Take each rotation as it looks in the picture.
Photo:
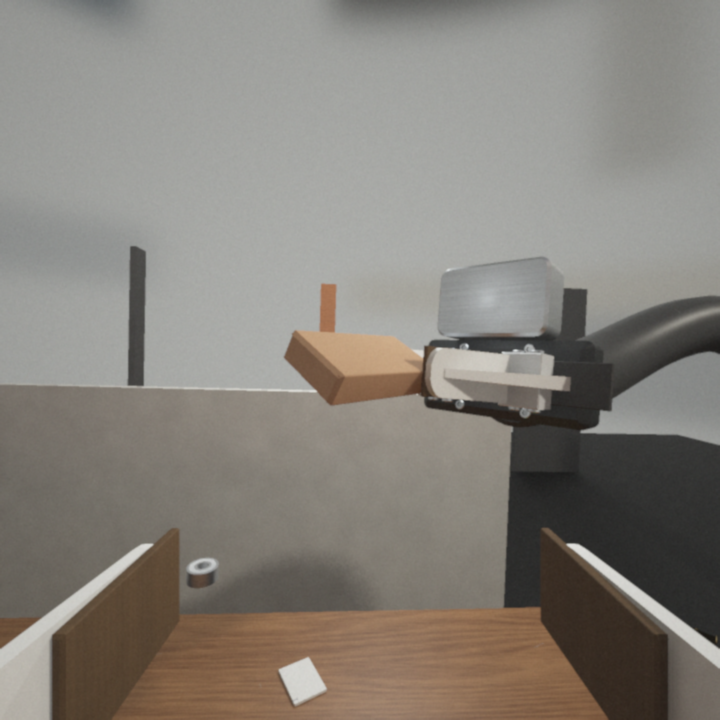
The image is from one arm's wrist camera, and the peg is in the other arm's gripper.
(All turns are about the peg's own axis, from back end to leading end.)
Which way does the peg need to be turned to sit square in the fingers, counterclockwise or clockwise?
Counterclockwise
